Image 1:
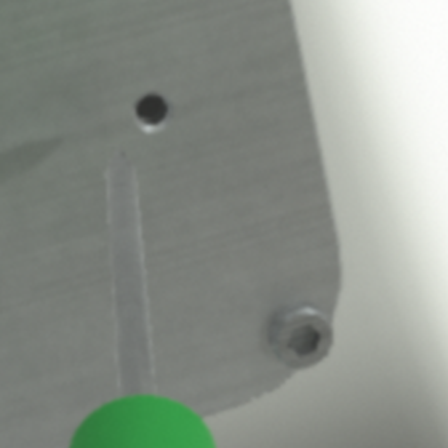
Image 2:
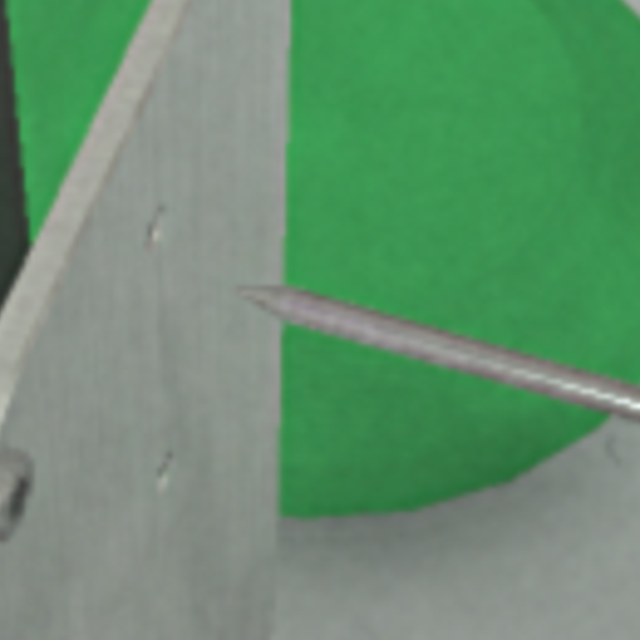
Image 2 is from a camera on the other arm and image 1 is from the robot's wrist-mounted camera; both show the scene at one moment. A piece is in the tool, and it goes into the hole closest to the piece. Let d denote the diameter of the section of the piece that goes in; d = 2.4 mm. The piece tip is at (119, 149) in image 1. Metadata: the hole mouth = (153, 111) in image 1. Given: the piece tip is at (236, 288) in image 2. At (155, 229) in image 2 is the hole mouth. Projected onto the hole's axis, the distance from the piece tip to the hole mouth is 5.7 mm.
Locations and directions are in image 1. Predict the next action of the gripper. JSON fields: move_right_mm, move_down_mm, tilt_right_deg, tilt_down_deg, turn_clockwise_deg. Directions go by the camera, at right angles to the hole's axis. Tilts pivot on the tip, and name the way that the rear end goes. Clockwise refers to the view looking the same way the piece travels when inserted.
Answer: {"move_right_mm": 4.2, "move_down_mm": -1.0, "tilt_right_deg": 9, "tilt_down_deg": -10, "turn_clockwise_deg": 0}
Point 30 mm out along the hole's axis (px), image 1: (253, 257)
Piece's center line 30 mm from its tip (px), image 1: (137, 392)
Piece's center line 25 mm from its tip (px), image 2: (587, 389)
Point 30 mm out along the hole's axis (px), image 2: (588, 351)
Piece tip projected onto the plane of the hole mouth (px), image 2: (157, 266)
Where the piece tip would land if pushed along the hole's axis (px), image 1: (105, 126)
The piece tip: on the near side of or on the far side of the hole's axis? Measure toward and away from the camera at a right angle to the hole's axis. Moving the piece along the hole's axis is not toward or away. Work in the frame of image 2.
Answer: Far side
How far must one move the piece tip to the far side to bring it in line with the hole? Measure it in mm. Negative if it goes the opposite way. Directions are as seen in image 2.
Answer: -4
